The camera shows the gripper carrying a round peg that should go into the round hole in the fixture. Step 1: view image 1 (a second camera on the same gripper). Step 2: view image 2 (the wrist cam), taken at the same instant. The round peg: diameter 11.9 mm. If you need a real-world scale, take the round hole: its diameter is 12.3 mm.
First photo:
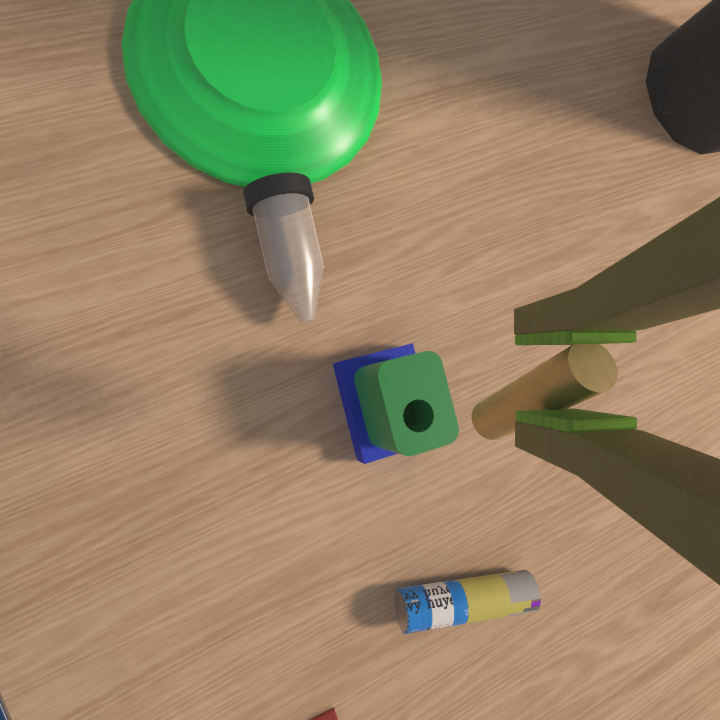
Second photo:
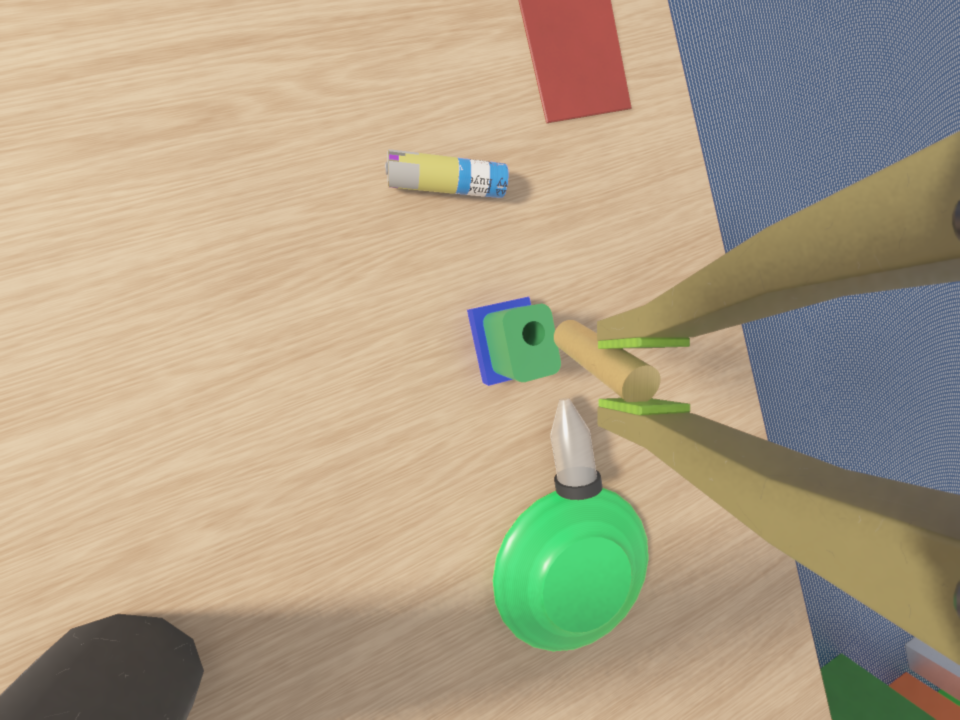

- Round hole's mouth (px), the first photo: (418, 415)
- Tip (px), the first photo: (490, 420)
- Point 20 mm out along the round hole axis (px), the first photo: (440, 417)
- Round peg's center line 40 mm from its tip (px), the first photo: (577, 373)
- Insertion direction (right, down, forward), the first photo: [-0.26, 0.08, 0.96]
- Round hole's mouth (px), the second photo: (533, 333)
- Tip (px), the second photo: (568, 334)
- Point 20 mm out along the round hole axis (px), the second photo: (551, 333)
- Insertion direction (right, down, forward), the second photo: [-0.26, -0.08, 0.96]
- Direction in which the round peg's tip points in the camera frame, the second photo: [-0.23, -0.37, 0.90]
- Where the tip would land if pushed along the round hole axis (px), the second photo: (525, 333)
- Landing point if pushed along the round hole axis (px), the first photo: (429, 415)
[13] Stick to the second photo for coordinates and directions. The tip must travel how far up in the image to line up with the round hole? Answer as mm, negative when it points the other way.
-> 0.2
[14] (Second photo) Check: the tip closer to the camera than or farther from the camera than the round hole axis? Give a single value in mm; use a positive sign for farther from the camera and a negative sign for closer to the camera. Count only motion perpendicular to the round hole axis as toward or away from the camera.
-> -4.6
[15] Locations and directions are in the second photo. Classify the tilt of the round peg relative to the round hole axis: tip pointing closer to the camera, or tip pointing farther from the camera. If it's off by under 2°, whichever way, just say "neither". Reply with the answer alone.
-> neither
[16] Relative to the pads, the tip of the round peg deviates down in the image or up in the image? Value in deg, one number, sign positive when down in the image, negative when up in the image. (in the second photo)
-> -21.4
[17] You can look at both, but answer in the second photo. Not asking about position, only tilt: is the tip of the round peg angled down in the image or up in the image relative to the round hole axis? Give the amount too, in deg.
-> Up, 17.0°
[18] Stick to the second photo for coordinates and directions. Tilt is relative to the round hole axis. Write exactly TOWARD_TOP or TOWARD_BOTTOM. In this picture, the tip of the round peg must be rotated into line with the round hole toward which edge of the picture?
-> TOWARD_BOTTOM
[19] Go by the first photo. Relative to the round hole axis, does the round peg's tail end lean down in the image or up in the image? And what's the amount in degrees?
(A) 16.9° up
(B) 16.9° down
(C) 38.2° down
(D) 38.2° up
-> A
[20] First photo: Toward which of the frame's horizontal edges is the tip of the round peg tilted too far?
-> Toward the bottom edge
